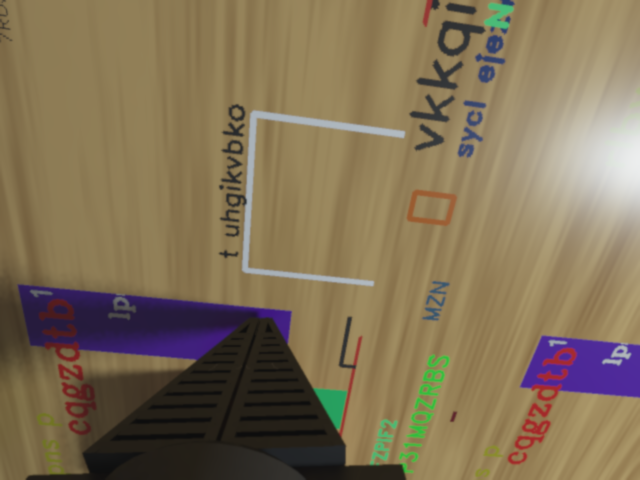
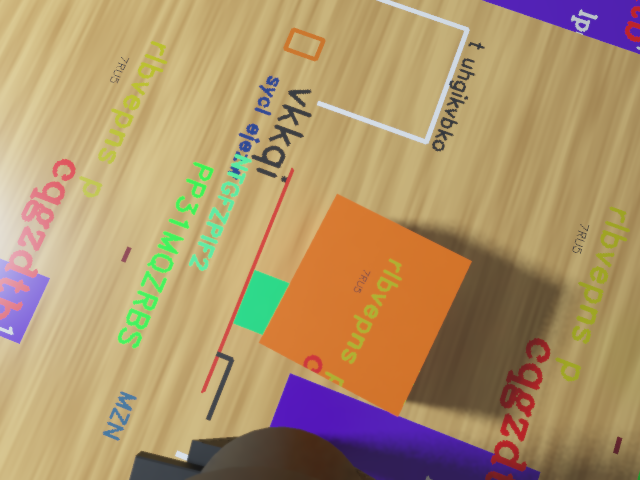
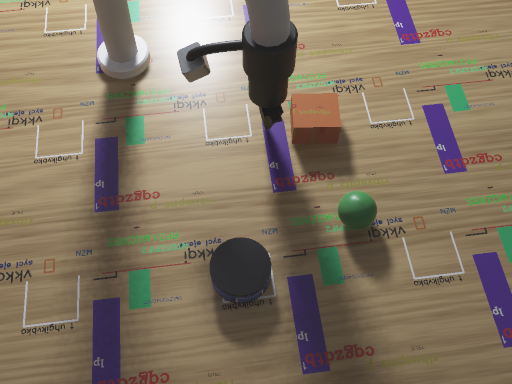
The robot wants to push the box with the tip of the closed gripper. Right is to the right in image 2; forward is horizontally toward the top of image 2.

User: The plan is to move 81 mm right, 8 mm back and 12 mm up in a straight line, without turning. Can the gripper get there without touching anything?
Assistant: Yes
